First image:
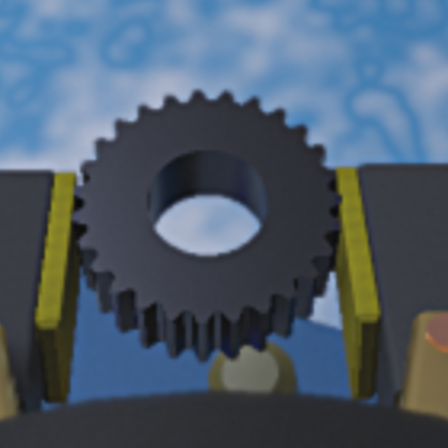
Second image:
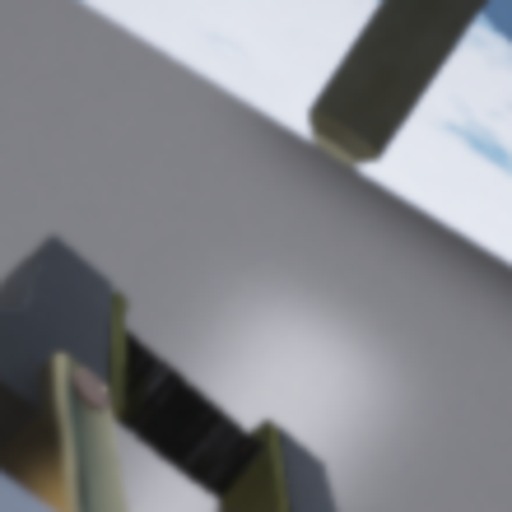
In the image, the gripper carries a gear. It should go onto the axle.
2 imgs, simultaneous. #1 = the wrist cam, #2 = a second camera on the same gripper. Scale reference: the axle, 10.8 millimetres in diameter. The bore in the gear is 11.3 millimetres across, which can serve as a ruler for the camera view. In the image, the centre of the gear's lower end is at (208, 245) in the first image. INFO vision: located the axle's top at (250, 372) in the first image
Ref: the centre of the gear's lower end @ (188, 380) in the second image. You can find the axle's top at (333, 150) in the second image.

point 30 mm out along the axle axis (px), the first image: (221, 256)
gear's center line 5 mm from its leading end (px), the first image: (207, 220)
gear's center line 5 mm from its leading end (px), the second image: (161, 411)
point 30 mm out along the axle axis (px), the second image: (194, 357)
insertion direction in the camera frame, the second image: [0.56, -0.82, -0.09]
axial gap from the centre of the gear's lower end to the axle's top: 33 mm
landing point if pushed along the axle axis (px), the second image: (339, 155)
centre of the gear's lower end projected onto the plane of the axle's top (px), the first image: (241, 374)

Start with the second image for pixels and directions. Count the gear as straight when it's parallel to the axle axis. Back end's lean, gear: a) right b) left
b

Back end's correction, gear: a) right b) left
a
